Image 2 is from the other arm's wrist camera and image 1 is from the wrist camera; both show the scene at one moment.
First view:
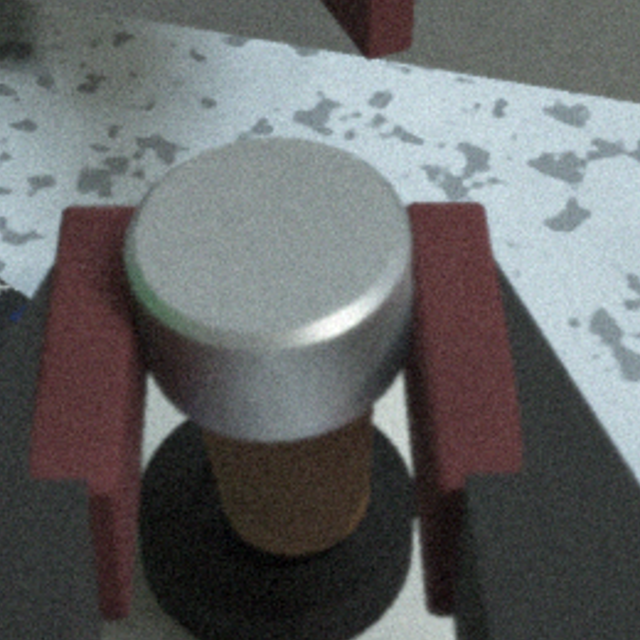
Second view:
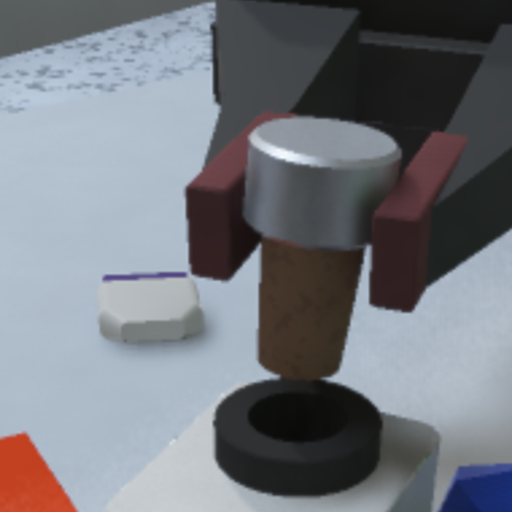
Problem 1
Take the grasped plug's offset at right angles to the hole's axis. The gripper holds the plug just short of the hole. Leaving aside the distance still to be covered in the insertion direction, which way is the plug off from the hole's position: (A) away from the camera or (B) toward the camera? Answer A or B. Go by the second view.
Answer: A
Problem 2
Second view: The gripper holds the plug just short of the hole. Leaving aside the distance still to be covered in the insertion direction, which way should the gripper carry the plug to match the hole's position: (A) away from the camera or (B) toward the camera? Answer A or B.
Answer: B
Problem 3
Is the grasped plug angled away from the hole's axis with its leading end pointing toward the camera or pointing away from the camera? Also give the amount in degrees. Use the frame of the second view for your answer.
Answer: Toward, 2°
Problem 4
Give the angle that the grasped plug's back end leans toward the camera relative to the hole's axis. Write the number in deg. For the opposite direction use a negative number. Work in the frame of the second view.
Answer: -2
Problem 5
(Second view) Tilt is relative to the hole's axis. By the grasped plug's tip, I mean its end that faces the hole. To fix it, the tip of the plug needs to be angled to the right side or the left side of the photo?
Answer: It needs to be angled to the right side.
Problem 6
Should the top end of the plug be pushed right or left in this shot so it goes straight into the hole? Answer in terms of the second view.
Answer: Left.
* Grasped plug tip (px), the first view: [295, 490]
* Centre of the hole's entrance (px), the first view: [276, 496]
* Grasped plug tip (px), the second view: [298, 361]
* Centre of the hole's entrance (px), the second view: [297, 416]
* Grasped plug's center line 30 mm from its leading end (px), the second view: [319, 193]
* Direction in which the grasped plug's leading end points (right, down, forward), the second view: [-0.08, 0.82, 0.56]
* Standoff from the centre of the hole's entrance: 8.0 mm
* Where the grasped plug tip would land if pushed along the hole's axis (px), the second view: [297, 401]
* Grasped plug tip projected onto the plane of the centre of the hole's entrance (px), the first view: [295, 537]
